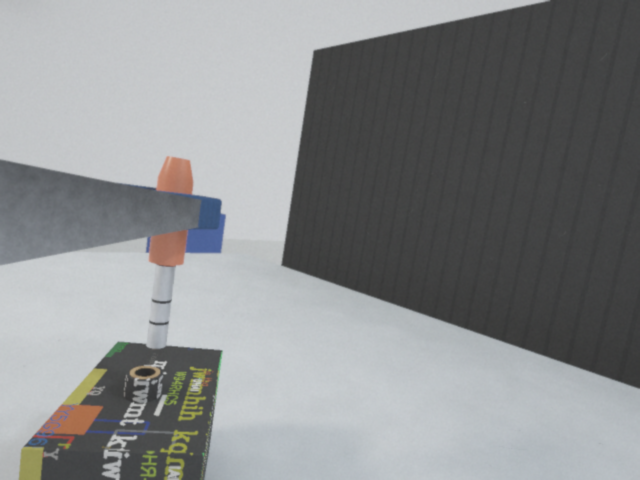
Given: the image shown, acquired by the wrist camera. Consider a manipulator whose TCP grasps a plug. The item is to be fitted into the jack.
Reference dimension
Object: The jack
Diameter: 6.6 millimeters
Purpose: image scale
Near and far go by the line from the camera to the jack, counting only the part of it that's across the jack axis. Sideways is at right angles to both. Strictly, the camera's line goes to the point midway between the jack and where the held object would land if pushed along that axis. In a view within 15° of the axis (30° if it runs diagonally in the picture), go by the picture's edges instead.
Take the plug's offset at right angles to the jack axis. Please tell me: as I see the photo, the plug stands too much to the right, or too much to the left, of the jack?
Too much to the right

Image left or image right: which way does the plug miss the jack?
Image right

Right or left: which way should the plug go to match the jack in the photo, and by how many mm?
Left, 3 mm

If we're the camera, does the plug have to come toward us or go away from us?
toward us

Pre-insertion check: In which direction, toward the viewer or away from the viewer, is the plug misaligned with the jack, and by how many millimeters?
Away from the viewer, 3 mm
